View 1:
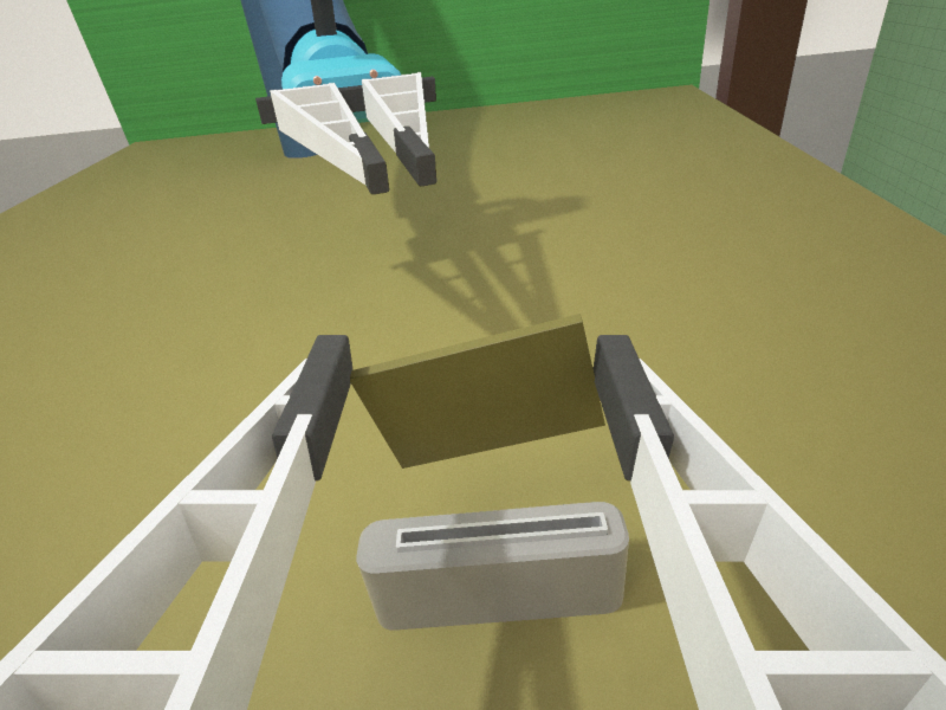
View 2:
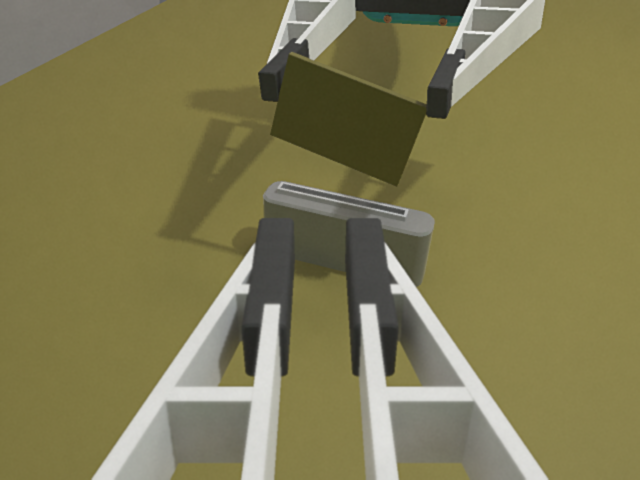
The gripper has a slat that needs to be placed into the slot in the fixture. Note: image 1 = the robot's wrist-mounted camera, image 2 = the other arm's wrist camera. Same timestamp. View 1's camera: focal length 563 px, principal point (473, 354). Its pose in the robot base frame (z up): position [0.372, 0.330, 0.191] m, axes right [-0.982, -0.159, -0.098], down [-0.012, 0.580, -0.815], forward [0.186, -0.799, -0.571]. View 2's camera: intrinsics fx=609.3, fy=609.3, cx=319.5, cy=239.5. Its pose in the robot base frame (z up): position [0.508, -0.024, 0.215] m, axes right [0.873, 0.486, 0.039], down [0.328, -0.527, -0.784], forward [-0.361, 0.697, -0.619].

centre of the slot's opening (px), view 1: (500, 529)
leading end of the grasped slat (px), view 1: (500, 443)
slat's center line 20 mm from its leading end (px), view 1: (482, 400)
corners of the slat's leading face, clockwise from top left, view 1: (403, 460), (603, 417), (605, 425), (402, 469)
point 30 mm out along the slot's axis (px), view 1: (493, 465)
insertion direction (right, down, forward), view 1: [0.10, 0.81, 0.57]
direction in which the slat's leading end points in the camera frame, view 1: [0.29, 0.73, 0.62]
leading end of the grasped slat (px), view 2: (333, 159)
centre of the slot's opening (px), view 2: (341, 198)
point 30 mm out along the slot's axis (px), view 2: (345, 148)
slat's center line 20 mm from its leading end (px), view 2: (345, 122)
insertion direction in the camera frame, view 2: [-0.04, 0.78, 0.62]
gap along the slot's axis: 28.8 mm
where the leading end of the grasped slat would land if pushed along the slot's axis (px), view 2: (330, 208)
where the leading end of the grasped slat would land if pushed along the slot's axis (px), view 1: (506, 504)
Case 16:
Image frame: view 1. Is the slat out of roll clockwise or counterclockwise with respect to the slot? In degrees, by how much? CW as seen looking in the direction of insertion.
1.3° clockwise
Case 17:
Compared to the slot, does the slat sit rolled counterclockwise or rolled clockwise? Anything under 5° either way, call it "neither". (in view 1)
neither
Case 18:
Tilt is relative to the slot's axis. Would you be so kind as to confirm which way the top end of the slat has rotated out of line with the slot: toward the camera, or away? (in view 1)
Toward
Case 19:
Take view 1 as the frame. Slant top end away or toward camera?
away
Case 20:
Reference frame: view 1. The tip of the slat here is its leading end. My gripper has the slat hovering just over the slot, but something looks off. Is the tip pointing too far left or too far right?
Too far right.
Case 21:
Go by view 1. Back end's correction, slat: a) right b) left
a
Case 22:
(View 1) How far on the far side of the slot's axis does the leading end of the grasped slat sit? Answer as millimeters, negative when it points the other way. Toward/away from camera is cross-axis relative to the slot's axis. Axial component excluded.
10.3
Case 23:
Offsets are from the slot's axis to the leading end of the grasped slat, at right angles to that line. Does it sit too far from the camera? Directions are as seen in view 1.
Yes.
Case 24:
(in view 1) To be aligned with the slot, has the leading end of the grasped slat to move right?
no
